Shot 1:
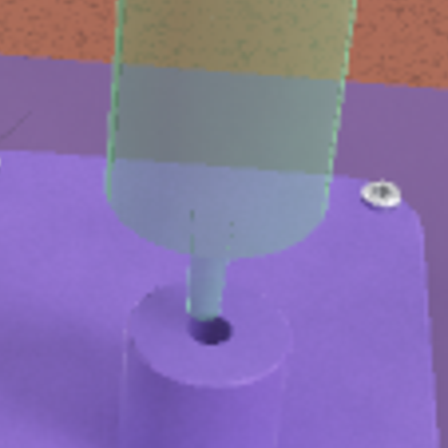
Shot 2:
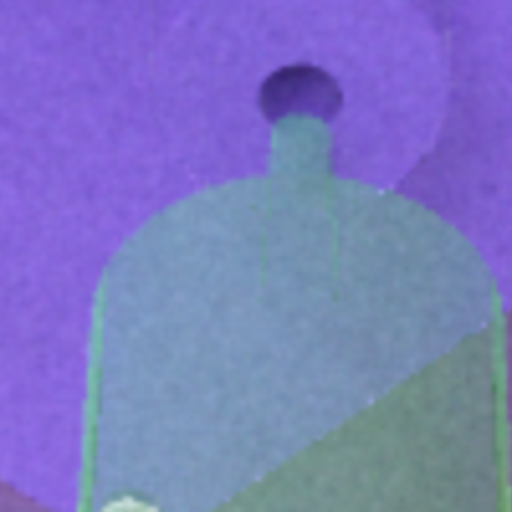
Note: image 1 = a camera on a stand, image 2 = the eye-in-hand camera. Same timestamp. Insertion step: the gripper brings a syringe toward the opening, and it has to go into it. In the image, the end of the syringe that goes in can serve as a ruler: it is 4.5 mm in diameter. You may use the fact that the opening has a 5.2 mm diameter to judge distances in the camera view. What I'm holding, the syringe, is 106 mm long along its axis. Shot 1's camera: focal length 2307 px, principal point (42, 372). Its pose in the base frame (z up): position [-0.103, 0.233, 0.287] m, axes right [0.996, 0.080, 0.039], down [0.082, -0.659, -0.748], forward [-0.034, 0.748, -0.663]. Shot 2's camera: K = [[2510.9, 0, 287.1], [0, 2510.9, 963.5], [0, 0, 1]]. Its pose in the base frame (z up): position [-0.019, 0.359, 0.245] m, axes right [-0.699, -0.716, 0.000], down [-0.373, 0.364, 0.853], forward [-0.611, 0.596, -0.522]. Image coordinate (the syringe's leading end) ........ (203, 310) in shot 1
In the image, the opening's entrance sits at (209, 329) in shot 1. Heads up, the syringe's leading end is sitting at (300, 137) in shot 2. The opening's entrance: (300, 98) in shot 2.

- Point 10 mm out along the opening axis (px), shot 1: (217, 259)
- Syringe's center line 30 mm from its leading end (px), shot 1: (227, 84)
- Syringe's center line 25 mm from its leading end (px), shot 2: (295, 446)
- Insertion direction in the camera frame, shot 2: [0.00, -0.85, 0.52]
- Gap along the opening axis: 2.1 mm
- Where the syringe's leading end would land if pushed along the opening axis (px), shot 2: (300, 114)
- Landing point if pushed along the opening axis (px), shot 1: (201, 324)
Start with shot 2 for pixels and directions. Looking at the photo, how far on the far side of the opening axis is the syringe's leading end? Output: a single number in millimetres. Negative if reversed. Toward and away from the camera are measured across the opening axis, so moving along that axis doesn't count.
1.2
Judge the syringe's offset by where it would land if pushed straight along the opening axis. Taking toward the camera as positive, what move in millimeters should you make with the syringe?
1.2 mm
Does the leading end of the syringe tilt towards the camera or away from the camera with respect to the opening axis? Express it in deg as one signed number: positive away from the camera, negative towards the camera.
-1
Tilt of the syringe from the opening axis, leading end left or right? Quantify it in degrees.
Right, 1 degree
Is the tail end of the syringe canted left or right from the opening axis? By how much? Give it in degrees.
Left, 1 degree
